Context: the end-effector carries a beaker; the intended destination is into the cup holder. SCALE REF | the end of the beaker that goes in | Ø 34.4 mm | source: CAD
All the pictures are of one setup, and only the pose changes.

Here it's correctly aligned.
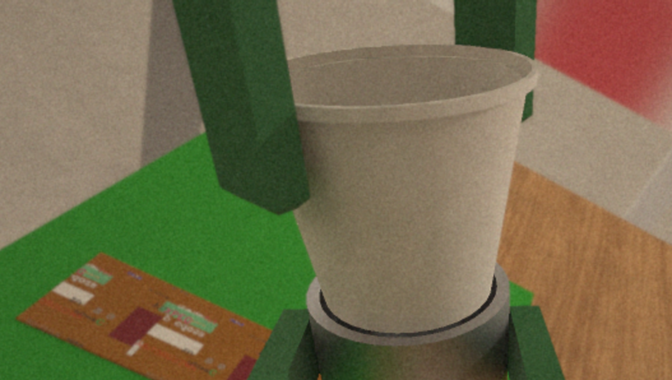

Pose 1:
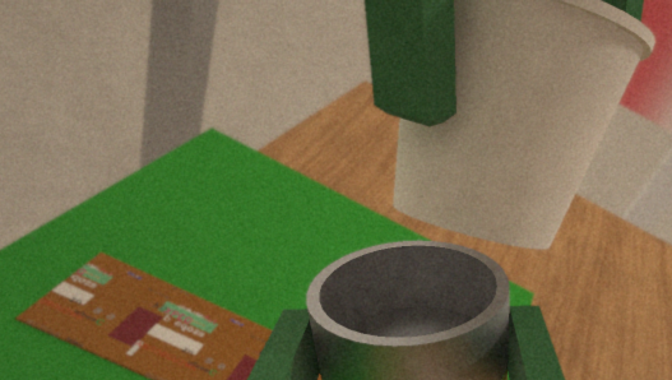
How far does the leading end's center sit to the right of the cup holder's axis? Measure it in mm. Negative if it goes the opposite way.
13.9
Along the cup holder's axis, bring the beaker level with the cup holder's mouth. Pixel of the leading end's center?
x=472, y=260

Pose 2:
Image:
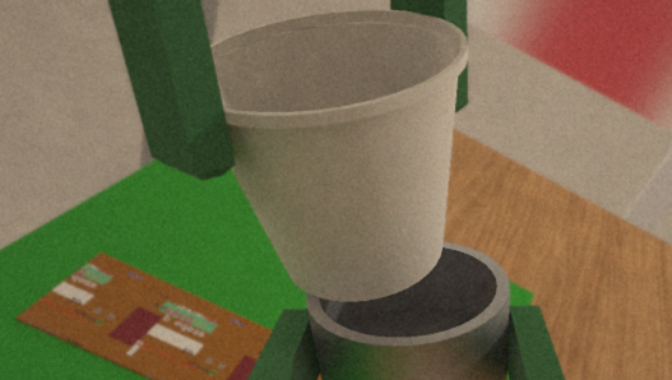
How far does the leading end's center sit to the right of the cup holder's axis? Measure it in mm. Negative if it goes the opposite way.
-8.4
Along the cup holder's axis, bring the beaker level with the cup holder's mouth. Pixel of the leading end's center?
x=366, y=261

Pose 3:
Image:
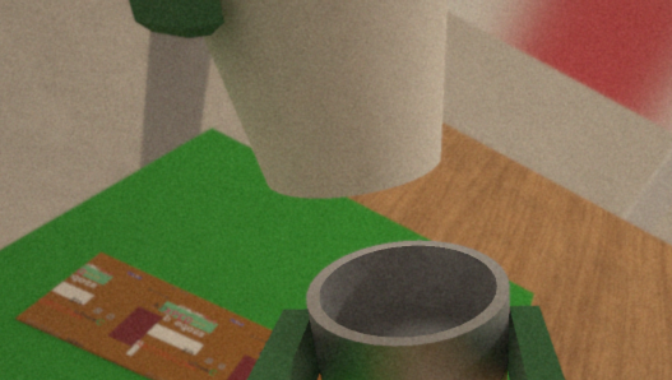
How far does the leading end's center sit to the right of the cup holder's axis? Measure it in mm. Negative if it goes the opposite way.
-8.3
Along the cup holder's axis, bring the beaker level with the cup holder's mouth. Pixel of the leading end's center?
x=367, y=267

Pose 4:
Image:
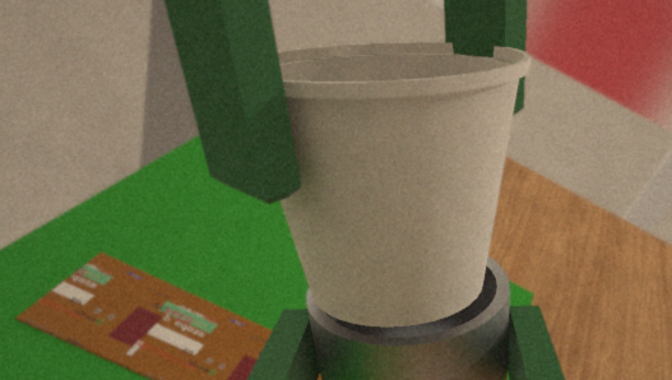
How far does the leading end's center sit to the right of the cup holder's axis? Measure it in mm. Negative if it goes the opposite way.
-2.0
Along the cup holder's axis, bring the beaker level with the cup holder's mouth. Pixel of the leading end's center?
x=398, y=291

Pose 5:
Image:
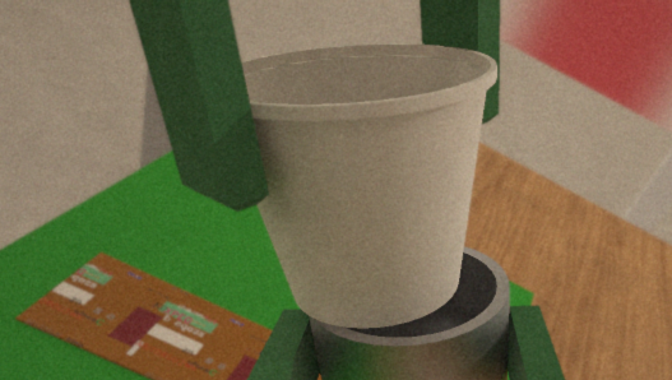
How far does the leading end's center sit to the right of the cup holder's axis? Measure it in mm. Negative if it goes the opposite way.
-6.4
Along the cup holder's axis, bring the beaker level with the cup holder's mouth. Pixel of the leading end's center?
x=377, y=282

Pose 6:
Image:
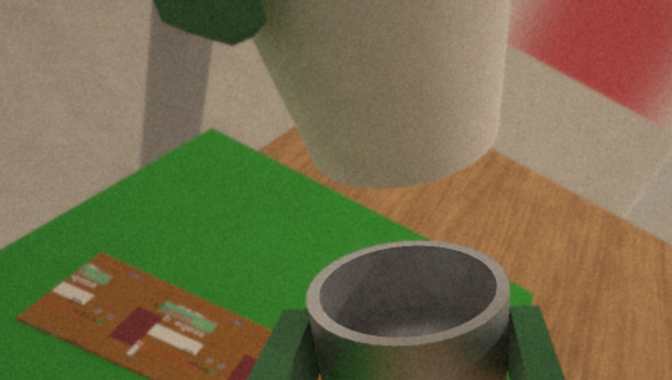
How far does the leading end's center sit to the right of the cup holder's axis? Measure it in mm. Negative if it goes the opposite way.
1.6
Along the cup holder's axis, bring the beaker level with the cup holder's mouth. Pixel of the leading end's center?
x=415, y=280
